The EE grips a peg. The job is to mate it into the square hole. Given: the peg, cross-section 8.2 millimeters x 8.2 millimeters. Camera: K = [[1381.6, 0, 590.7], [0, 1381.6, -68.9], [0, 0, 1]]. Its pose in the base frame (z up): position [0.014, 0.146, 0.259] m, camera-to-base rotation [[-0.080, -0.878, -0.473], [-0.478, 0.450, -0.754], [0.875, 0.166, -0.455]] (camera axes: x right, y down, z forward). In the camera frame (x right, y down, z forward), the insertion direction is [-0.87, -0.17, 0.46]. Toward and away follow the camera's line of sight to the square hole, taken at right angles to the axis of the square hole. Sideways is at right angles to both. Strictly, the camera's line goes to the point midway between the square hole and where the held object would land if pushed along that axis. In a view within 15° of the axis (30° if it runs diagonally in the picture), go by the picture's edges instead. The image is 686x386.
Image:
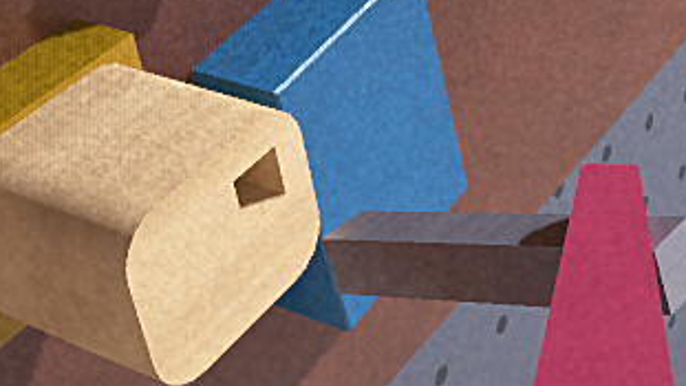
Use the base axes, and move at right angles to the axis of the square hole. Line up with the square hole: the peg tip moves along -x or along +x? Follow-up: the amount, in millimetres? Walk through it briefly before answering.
Move toward the bottom of the picture ≈ -4.4 mm, along [-0.66, 0.75, 0.00]
Move to the far side ≈ 7.4 mm, along [-0.75, -0.66, 0.00]
x: -4.4 × -0.66 + 7.4 × -0.75 = -2.6 mm
So: -x, 2.6 mm
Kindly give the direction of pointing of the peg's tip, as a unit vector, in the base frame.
[-0.29, 0.01, -0.96]
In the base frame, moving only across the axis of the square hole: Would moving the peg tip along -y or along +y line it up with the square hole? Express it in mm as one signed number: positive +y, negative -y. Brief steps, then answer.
Move toward the bottom of the picture ≈ -4.4 mm, along [-0.66, 0.75, 0.00]
Move to the far side ≈ 7.4 mm, along [-0.75, -0.66, 0.00]
y: -4.4 × 0.75 + 7.4 × -0.66 = -8.2 mm
So: -8.2
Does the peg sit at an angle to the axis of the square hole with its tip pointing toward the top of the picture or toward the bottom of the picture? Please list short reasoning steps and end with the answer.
Tip at (350, 251)
50 mm back along its center line: (659, 264)
If it were straight, that would be at (680, 364)
The difference has a component of 86.7 px toward the top of the picture
At about 8.7 px/mm, that's 86.7 / 8.7 = 10.0 mm
Its back end leans asin(10.0 / 50) = 12° that way, so its tip points toward the bottom of the picture
So: Down
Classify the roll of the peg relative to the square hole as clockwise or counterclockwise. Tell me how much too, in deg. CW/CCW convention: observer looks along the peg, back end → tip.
Clockwise, 9°
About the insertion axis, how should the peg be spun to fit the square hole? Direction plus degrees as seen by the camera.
CCW 9°
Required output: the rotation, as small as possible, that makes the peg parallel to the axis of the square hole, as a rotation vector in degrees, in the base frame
[0, -17, 0]
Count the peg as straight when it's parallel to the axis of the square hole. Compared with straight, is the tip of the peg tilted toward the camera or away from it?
The tip is tilted 13° away from the camera.
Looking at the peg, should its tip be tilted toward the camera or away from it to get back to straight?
toward
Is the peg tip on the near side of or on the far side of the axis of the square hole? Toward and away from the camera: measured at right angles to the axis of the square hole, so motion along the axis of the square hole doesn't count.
Near side
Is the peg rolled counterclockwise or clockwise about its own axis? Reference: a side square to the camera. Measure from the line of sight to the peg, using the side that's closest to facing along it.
Counterclockwise
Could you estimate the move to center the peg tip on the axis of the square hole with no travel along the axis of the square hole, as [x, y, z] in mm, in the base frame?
[-2.6, -8.2, 0.0]
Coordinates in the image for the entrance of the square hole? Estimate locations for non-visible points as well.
(260, 188)
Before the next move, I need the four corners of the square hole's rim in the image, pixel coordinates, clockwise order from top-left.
(233, 181), (274, 145), (286, 194), (245, 231)
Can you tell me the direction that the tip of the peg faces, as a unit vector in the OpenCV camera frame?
[-0.82, 0.10, 0.57]
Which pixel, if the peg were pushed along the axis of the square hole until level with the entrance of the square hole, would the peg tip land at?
(219, 207)
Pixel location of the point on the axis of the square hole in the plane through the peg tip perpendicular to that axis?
(388, 230)
